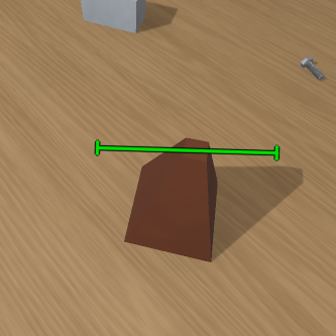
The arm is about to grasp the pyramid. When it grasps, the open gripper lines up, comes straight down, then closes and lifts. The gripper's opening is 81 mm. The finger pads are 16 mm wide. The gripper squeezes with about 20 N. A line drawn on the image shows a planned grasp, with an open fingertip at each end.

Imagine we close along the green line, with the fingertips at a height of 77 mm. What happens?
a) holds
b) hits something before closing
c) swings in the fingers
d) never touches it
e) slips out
a
